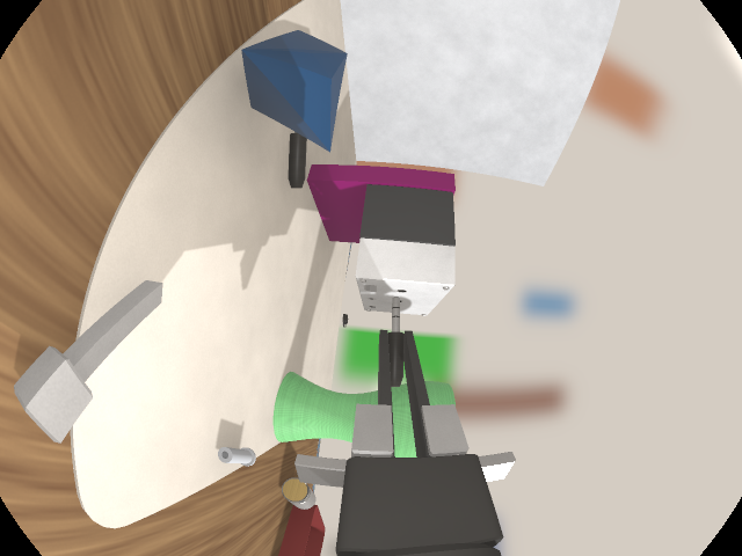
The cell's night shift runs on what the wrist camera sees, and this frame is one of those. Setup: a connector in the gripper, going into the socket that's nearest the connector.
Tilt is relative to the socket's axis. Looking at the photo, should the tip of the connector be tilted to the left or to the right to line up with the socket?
To the right.
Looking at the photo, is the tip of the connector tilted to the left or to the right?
To the left.
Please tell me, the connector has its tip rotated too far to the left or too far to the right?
Too far to the left.
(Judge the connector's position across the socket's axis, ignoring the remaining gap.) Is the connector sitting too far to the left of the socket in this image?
Yes
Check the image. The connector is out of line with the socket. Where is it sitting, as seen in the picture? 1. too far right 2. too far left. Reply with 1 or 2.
2
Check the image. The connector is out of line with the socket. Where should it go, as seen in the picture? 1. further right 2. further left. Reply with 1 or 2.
1
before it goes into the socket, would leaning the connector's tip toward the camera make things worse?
no
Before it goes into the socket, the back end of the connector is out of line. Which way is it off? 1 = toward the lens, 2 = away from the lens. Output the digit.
1
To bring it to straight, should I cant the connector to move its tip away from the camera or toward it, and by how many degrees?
Tip toward the camera, 8°
